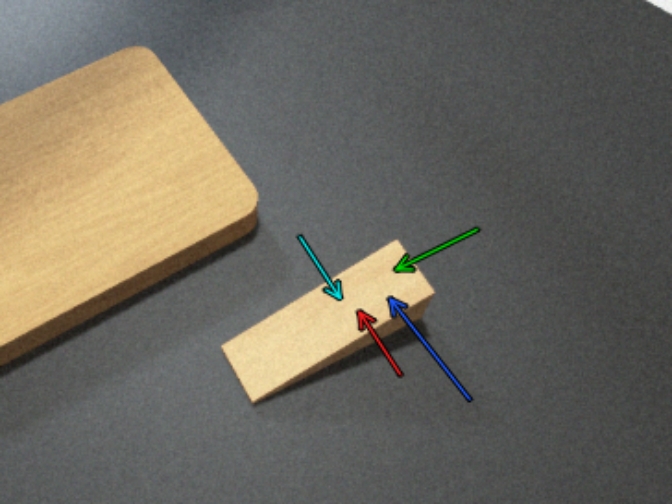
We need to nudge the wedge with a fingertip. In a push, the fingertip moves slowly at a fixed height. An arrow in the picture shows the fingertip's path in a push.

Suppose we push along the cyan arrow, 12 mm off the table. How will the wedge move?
It slides along with almost no turn.
